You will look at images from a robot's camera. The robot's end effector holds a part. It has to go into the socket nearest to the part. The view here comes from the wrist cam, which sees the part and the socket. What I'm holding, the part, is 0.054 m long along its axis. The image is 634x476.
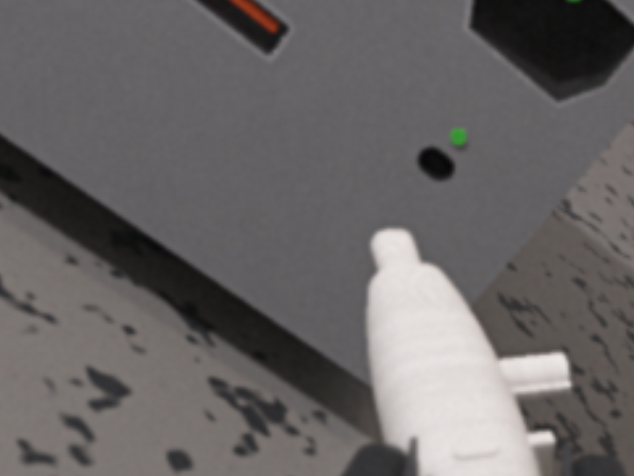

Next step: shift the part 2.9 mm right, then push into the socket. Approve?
Not yet. Tilt the part's back end 19 degrees left and 9 degrees closer to the camera, pivoting on its leading end. Turn it 36 degrees clockwise, as seen from its back end. Then make that move, and guide it straight in.
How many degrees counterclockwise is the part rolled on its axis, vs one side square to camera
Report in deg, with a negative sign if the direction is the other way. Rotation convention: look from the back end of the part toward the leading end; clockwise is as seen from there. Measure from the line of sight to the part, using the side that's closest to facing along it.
-15
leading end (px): [391, 242]
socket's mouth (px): [436, 164]
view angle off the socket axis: 19 degrees
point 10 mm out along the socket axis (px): [430, 191]
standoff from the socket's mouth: 27.3 mm
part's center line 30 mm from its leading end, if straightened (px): [359, 367]
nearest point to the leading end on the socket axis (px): [418, 246]
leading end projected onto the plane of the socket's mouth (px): [412, 161]
